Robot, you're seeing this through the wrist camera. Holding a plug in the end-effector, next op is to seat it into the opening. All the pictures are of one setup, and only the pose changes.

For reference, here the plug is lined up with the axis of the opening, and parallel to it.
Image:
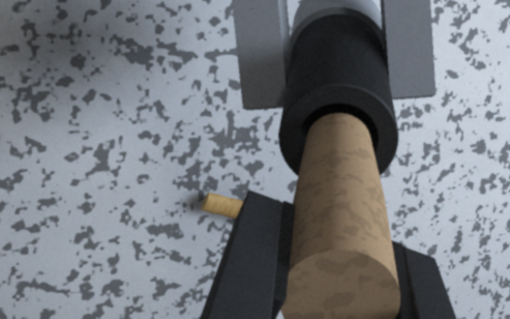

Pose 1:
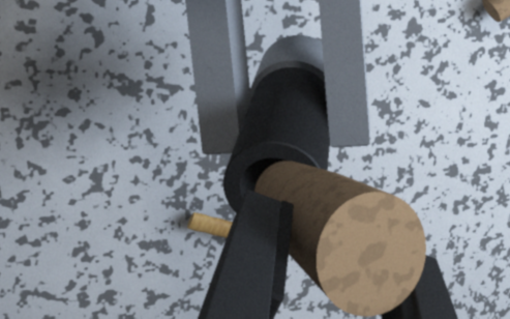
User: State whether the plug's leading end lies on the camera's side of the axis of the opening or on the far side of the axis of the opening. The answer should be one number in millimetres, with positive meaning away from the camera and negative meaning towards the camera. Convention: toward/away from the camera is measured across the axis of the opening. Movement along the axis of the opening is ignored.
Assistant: -13.8
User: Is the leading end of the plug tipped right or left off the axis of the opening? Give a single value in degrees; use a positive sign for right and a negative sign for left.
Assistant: -18
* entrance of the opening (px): (274, 187)
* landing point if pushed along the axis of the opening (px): (295, 143)
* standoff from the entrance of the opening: 21.1 mm

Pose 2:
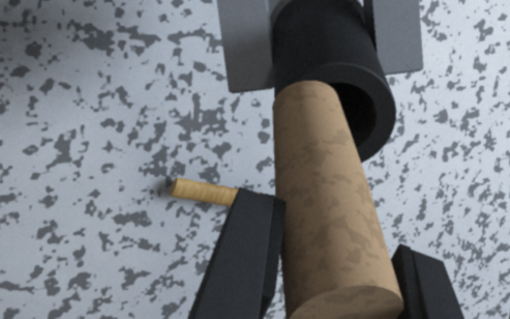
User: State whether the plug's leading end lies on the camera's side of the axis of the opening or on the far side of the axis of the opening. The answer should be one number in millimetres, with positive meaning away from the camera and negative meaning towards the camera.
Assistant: -5.6
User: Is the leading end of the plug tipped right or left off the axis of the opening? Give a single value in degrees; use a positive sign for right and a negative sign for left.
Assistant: -2
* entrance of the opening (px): (336, 118)
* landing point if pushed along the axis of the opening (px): (304, 100)
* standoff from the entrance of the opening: 2.1 mm

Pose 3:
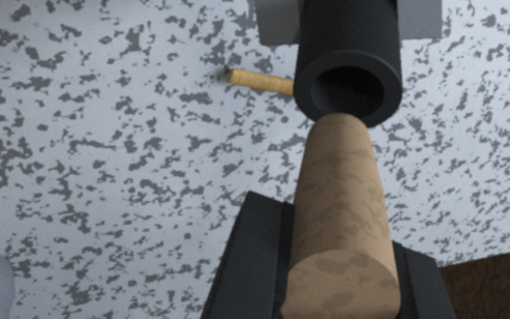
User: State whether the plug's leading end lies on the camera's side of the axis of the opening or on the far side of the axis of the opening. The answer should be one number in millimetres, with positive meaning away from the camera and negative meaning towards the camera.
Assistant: -0.8
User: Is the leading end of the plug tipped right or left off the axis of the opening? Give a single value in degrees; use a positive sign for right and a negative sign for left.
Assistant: -2
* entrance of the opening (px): (347, 93)
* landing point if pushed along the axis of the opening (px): (340, 90)
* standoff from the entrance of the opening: 16.0 mm

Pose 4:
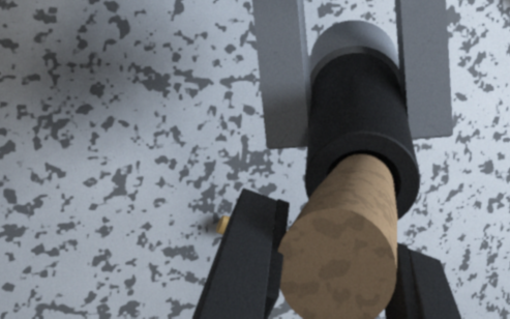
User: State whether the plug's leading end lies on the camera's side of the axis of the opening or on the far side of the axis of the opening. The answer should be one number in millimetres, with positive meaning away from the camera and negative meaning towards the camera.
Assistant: -2.4
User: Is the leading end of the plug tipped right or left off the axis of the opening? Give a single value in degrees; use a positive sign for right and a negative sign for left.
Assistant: 6
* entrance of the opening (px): (362, 183)
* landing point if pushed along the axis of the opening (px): (361, 174)
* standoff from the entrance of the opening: 4.5 mm

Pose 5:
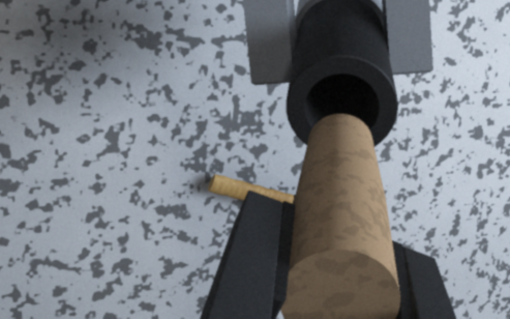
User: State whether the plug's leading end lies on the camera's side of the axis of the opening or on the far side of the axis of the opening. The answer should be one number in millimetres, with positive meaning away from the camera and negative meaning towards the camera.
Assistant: 2.2
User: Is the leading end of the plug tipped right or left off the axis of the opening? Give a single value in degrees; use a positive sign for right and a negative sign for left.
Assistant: 1
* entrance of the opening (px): (342, 107)
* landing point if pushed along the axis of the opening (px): (340, 116)
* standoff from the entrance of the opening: 12.0 mm

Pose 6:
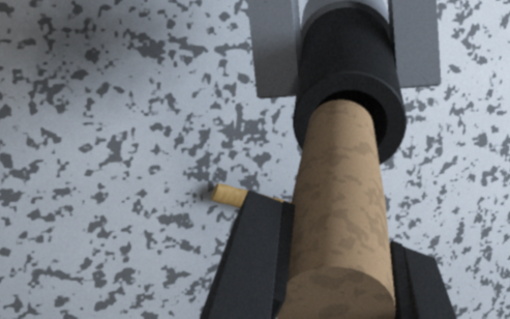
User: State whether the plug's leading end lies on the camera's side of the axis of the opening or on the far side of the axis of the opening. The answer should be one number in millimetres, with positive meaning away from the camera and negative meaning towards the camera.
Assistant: -4.4
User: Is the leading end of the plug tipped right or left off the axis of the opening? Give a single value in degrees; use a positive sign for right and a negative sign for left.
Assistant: 2
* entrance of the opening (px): (349, 124)
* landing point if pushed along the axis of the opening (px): (340, 107)
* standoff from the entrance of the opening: 9.4 mm

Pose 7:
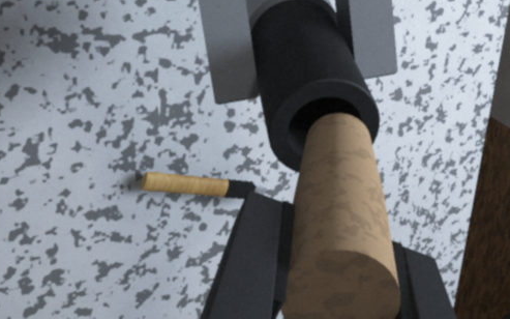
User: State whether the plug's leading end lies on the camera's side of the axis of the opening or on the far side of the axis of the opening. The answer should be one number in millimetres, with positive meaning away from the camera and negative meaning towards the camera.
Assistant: -2.2
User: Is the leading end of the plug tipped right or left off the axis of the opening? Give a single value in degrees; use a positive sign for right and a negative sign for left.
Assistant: 10
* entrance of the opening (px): (325, 129)
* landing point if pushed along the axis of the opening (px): (330, 119)
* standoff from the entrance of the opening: 8.8 mm
